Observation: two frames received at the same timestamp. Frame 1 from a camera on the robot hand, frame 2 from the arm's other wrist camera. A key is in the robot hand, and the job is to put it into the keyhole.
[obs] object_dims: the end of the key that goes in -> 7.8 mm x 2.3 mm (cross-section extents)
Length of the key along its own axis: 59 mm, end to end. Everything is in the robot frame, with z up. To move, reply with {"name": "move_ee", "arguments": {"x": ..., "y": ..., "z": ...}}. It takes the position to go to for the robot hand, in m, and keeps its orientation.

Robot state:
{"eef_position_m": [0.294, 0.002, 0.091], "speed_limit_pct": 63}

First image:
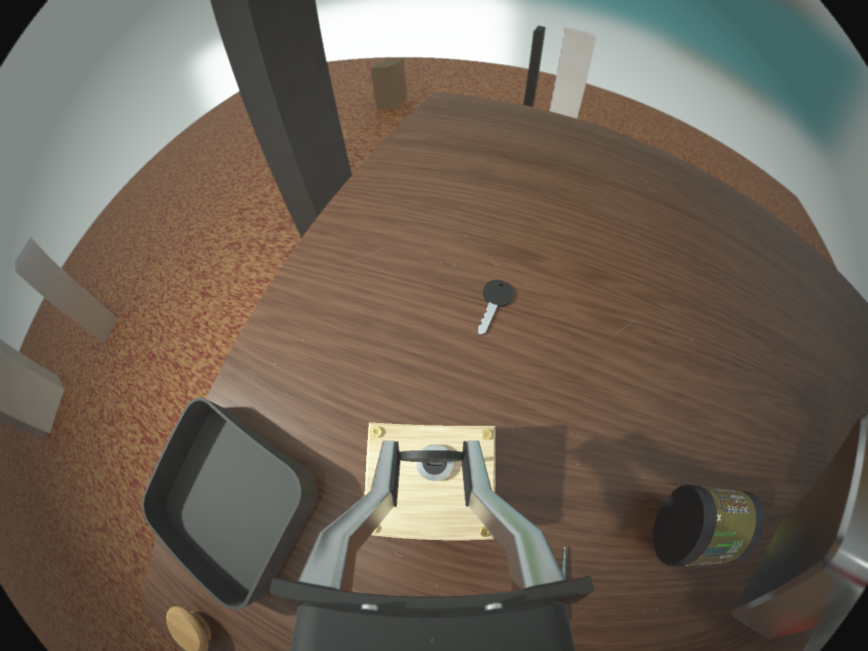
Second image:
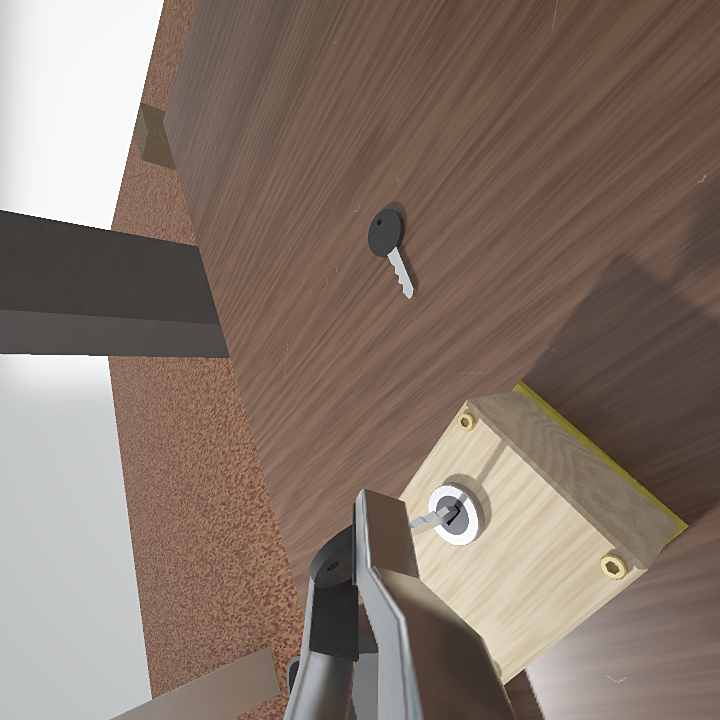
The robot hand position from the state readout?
[0.294, 0.002, 0.091]
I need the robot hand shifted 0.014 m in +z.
{"name": "move_ee", "arguments": {"x": 0.294, "y": 0.002, "z": 0.105}}
